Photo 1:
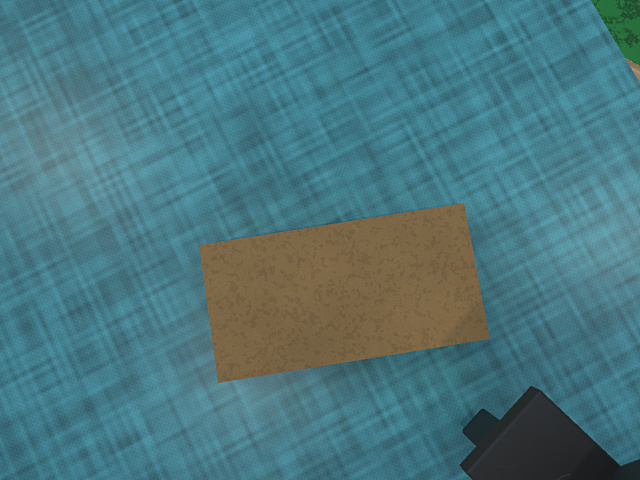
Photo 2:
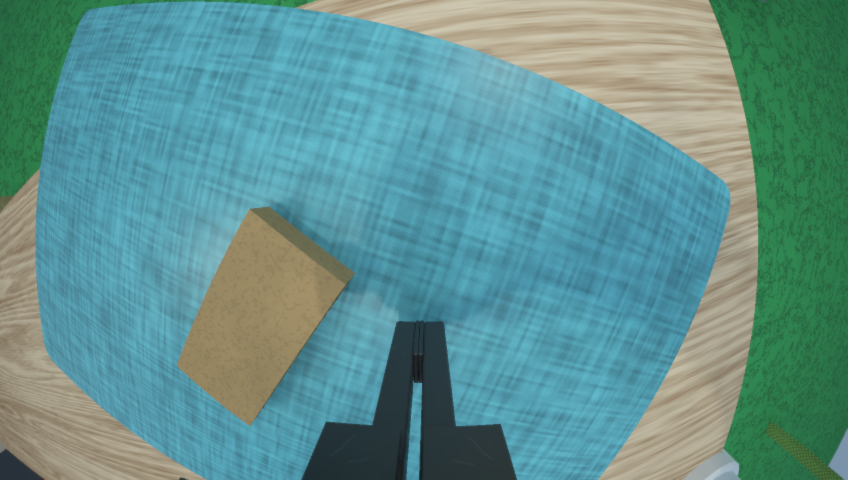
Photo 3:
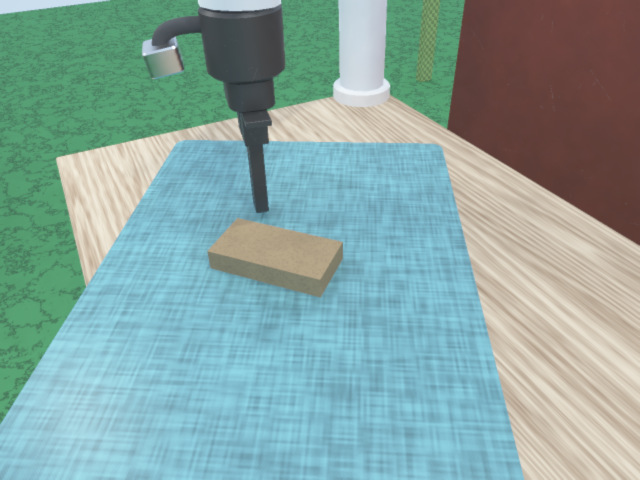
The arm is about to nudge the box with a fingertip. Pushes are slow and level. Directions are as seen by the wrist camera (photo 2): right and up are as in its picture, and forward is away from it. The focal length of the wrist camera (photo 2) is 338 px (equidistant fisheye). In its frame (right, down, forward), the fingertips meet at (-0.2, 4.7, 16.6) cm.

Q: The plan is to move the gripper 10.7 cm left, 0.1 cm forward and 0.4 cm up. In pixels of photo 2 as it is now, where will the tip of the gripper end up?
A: (231, 315)

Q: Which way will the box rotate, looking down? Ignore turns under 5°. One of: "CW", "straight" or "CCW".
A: CCW
